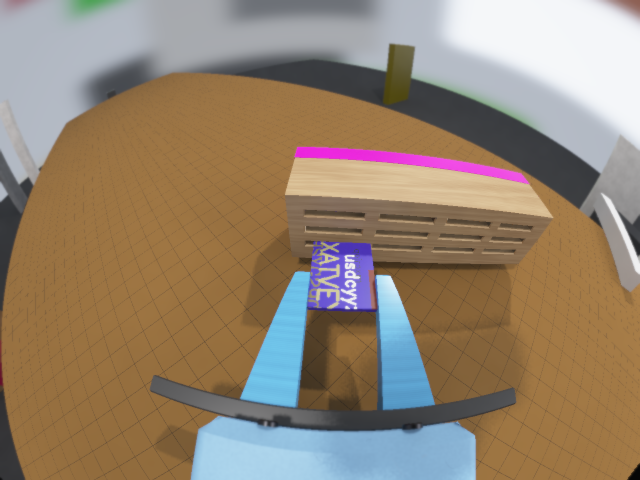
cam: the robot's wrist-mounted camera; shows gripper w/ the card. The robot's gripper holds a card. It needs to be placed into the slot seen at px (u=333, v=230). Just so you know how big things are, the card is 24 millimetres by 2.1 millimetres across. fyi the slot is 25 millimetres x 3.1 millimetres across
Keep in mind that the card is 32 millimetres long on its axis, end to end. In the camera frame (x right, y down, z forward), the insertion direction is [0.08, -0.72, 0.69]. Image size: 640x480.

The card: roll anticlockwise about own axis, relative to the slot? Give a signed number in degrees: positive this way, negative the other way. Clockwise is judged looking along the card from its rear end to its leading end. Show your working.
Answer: Across its leading end, its midline runs from (313, 242) to (370, 244)
Matched to the slot, that would run from (313, 242) to (370, 245)
So it's rolled about 1° anticlockwise
Answer: 1
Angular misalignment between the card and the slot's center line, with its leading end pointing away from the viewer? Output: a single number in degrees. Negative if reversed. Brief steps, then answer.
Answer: If it were straight, the card would be seen about 49° from end-on
It's seen about 45° from end-on
Its rear end leans 49 - 45 = 4° toward the viewer, so its leading end points away from the viewer
Answer: 4
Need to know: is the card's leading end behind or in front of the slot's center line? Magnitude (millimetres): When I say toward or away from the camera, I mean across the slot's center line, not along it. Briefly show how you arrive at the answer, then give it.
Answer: Leading end at (342, 243), slot at (333, 230)
Gap along the axis ≈ 6.2 mm
Pushed straight in, it lands at (342, 233)
Its miss has a component of 2.0 px away from the viewer
Scale that way ≈ 1.56 px/mm
Offset = 2.0 / 1.56 = 1.3 mm
Answer: 1.3 mm behind
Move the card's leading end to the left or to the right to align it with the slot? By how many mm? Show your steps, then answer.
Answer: Leading end at (342, 243), slot at (333, 230)
Gap along the axis ≈ 6.2 mm
Pushed straight in, it lands at (342, 233)
Its miss has a component of 8.8 px to the right
Scale that way ≈ 2.28 px/mm
Offset = 8.8 / 2.28 = 3.9 mm
Answer: 3.9 mm left
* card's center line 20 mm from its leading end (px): (342, 281)
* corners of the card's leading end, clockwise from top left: (313, 240), (370, 243), (369, 246), (313, 244)
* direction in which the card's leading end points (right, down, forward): [0.07, -0.67, 0.74]
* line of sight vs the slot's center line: 46°
